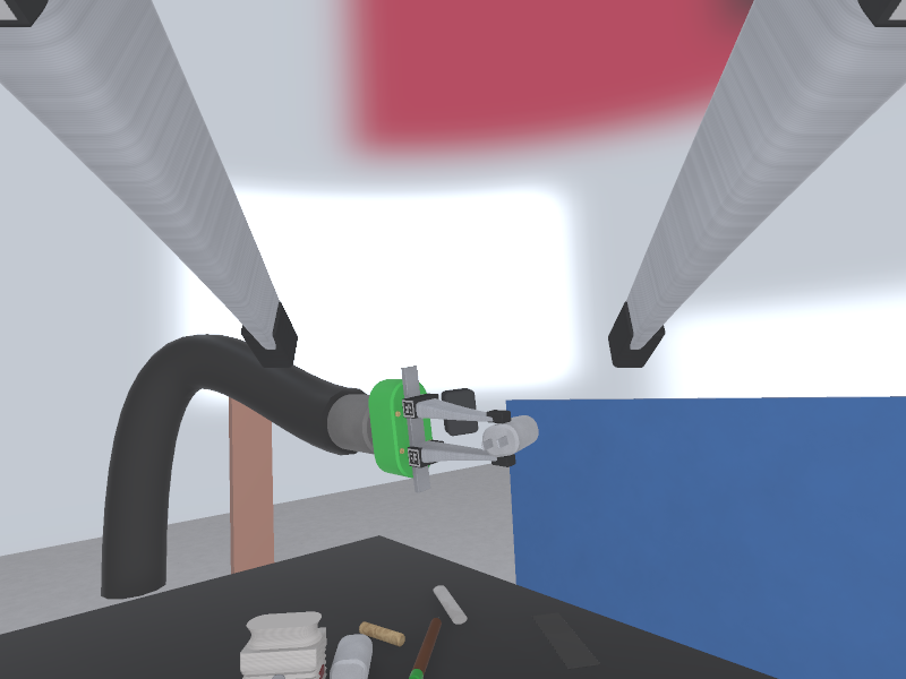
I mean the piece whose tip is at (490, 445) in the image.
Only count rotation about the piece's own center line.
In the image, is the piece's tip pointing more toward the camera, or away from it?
Toward
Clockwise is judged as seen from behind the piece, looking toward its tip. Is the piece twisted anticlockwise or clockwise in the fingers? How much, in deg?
Clockwise, 9 deg
